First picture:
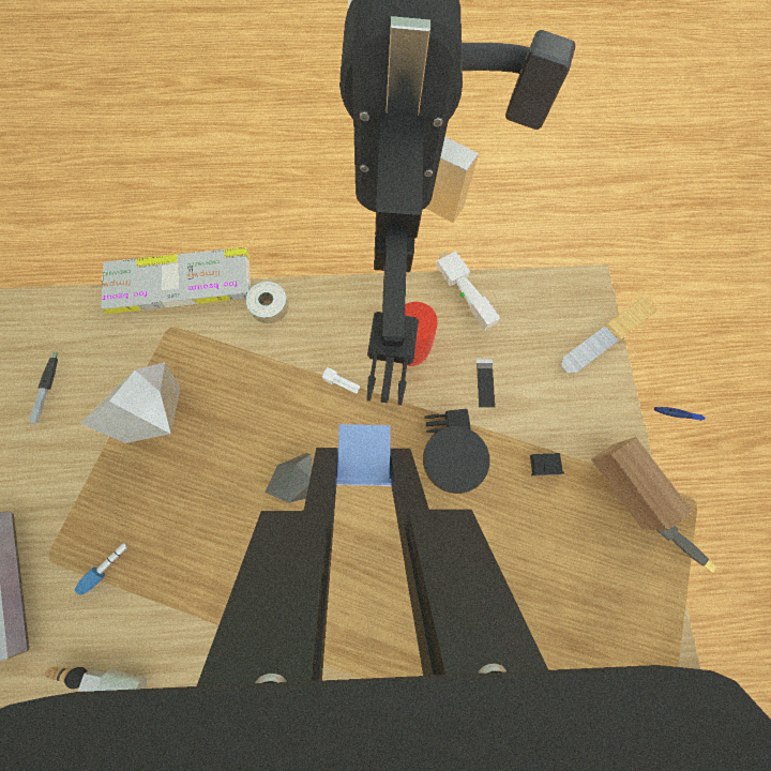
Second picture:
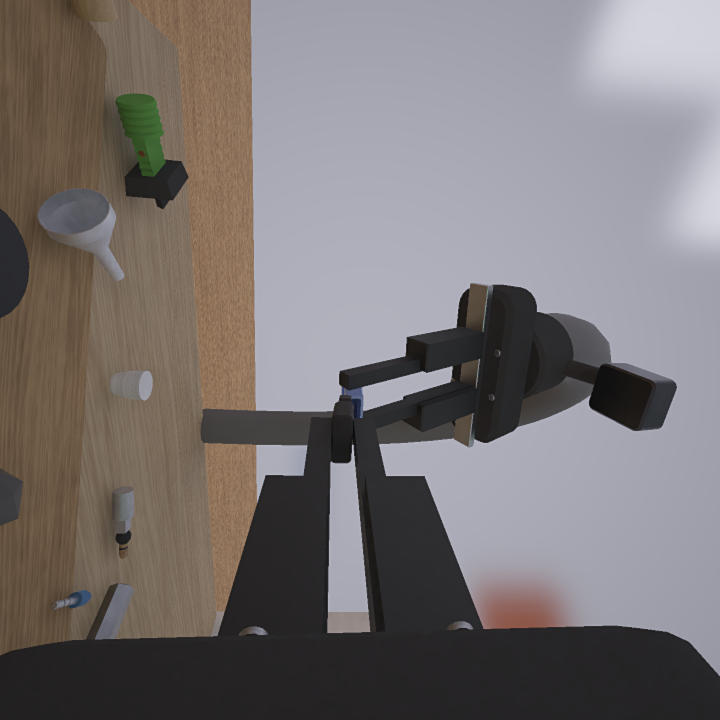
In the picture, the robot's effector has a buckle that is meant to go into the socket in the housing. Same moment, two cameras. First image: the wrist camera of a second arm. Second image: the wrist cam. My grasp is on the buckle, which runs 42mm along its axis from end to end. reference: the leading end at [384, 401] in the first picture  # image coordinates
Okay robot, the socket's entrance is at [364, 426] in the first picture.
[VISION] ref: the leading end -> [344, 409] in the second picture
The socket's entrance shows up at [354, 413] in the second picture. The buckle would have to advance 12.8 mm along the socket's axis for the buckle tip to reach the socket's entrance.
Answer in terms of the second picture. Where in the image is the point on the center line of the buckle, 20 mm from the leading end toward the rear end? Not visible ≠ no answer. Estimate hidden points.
[343, 422]
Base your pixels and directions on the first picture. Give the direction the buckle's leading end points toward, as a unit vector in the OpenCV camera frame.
[-0.13, 0.93, -0.34]
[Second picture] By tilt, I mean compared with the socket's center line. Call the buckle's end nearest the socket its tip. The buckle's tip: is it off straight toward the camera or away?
Away, by 8°.
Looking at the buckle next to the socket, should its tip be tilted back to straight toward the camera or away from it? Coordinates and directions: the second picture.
Its tip should be tilted back toward the camera.
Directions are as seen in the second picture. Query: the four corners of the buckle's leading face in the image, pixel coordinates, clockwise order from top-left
[339, 394], [351, 395], [350, 424], [338, 424]
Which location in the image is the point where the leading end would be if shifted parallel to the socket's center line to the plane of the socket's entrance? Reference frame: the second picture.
[343, 400]
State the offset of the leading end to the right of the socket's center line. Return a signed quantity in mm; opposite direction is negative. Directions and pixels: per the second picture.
-5
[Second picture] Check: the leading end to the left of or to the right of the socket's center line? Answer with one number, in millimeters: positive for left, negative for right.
5
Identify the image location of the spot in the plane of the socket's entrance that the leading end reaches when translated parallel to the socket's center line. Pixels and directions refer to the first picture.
[383, 429]
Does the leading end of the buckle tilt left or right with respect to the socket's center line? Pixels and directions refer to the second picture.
right
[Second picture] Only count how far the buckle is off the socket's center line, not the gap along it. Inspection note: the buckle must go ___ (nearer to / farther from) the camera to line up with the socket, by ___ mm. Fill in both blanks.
Farther from, 9 mm
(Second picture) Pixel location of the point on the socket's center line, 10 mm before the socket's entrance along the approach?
[355, 421]
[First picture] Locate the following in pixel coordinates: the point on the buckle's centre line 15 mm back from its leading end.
[388, 370]
